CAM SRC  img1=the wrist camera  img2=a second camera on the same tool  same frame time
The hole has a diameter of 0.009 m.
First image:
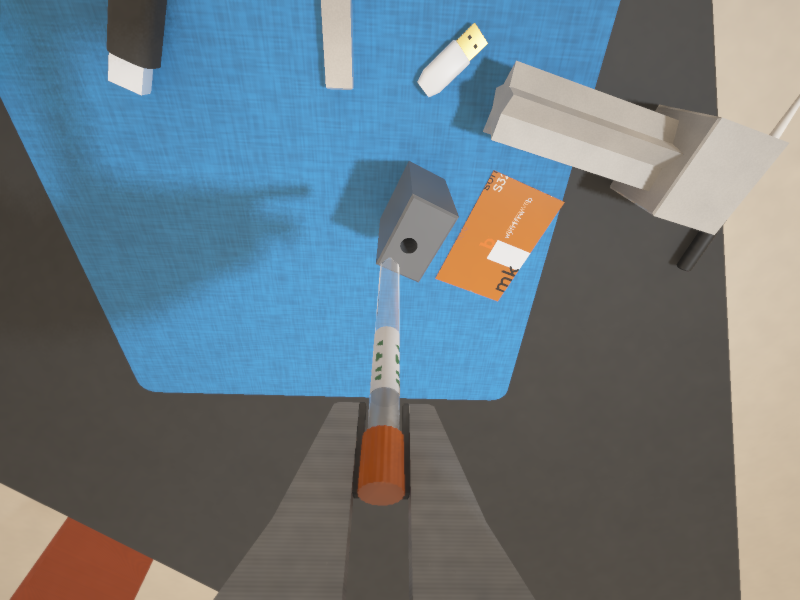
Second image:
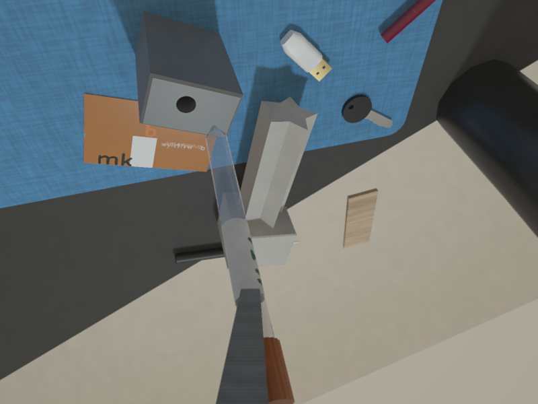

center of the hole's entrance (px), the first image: [408, 245]
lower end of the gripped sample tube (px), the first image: [390, 259]
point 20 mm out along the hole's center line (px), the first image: [410, 264]
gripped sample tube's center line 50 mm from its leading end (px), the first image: [387, 335]
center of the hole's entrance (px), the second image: [186, 104]
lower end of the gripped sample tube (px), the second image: [213, 127]
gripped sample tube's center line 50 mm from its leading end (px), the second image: [234, 226]
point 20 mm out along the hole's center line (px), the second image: [191, 131]
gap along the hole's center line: 33 mm
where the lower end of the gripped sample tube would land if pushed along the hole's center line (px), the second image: [202, 83]
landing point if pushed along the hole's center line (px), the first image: [390, 229]

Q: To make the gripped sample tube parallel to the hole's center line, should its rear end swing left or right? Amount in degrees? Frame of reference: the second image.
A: right, 2°

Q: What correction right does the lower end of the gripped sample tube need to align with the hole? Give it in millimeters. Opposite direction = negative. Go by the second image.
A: -9

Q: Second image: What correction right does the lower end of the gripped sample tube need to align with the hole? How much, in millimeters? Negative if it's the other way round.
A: -9

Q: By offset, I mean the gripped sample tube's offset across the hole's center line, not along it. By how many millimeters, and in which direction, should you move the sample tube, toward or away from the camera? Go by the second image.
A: 9 mm away from the camera

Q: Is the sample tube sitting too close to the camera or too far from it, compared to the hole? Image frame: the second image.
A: Too close

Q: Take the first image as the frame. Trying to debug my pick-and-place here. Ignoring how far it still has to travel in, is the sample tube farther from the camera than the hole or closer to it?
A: Closer

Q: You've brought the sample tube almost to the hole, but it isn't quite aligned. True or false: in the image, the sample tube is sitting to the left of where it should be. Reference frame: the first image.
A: True

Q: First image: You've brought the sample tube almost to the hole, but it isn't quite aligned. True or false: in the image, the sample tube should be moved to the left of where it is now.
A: False
